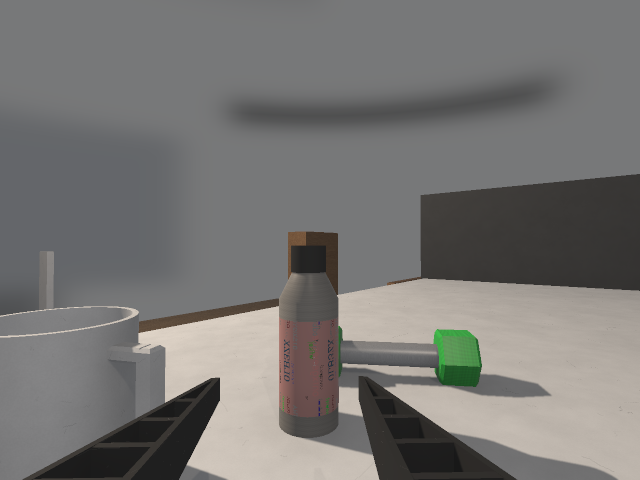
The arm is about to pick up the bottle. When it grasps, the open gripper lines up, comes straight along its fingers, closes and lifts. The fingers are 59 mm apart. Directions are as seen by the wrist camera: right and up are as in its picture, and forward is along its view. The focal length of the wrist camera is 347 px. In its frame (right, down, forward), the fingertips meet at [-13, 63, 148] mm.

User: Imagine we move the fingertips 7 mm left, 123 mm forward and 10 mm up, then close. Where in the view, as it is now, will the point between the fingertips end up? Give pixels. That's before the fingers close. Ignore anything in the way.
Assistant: [294, 307]

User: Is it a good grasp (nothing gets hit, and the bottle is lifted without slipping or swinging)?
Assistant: No
